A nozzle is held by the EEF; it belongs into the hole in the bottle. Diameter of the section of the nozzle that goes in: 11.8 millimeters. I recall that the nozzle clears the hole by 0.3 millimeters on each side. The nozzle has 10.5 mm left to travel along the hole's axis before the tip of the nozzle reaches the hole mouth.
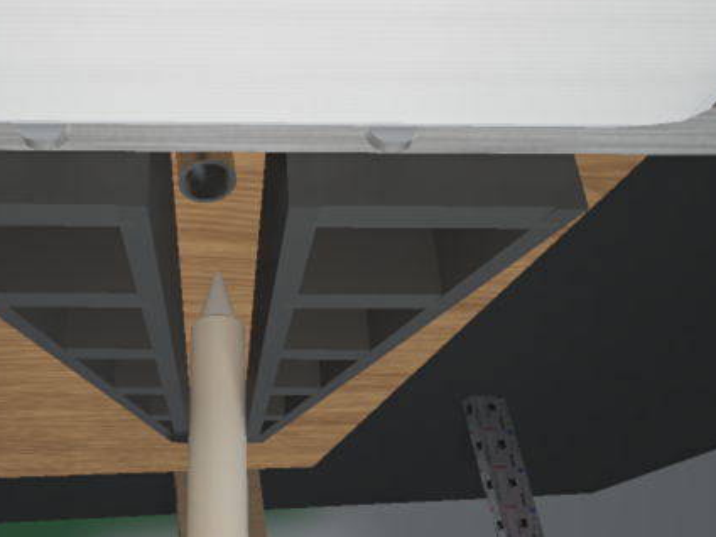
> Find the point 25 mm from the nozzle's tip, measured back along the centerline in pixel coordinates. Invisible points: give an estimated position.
(217,351)
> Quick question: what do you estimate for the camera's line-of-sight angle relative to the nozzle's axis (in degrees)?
55
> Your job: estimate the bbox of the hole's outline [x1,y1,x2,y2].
[183, 163, 231, 199]
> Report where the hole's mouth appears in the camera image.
(207,182)
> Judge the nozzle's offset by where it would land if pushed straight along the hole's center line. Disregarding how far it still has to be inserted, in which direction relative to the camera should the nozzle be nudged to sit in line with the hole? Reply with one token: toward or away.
toward
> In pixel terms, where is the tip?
(217,274)
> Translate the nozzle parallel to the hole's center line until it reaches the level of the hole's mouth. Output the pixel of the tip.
(214,244)
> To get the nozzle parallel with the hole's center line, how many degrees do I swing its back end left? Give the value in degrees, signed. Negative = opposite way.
-6
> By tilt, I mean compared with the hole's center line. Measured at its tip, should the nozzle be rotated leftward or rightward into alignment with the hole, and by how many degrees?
Leftward, 6°
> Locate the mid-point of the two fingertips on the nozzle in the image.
(217,422)
